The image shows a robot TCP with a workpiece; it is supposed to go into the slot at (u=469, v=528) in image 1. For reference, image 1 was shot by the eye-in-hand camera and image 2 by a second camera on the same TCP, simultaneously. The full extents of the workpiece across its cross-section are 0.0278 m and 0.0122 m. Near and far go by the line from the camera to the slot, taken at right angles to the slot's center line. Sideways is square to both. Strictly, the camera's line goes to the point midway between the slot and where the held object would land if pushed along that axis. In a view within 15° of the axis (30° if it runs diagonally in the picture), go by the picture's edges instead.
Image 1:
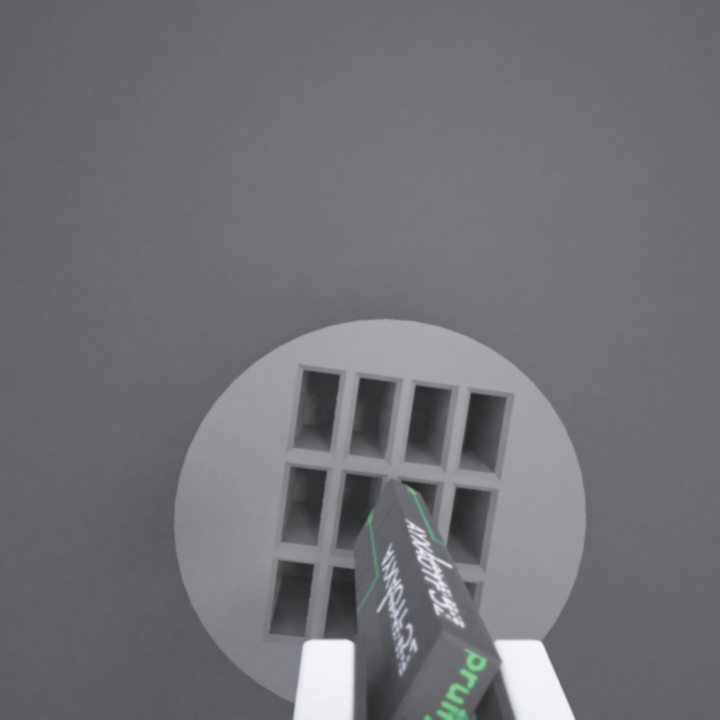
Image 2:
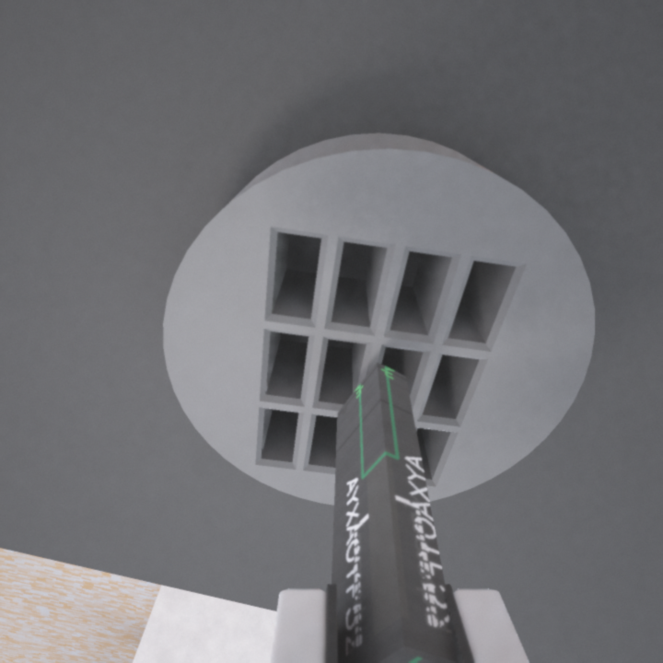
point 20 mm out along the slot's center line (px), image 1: [485, 555]
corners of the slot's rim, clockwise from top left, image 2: [269, 333], [308, 339], [300, 402], [264, 397]

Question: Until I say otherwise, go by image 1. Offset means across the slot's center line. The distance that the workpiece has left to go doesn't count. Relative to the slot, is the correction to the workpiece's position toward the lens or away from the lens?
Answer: Away from the lens

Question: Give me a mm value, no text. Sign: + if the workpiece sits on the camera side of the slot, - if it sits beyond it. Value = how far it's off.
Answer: 18.7

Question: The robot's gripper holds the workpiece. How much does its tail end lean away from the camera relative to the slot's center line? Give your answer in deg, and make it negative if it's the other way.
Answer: -0.9
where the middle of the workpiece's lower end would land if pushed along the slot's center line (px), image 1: [385, 512]
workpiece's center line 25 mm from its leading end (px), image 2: [373, 445]
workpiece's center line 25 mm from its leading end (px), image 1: [394, 550]
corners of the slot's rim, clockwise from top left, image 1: [456, 488], [493, 493], [481, 568], [445, 564]
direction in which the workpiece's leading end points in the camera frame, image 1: [-0.04, -0.05, 1.00]
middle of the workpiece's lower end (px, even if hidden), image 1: [386, 517]
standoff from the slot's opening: 4.7 mm
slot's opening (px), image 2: [285, 369]

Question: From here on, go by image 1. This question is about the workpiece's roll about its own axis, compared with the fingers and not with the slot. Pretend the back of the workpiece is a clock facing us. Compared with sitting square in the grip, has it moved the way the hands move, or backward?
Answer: It has moved the way the hands move, 29.3°.
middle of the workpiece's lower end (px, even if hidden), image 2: [370, 394]

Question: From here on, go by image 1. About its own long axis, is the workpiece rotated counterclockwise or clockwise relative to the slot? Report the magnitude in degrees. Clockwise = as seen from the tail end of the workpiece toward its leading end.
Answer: 21.4° clockwise

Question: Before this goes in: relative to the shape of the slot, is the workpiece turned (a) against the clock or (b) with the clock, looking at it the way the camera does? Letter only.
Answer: b
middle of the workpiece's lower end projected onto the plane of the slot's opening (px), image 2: [369, 386]

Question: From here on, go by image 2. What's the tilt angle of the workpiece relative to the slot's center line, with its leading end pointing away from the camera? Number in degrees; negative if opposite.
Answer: -1.1
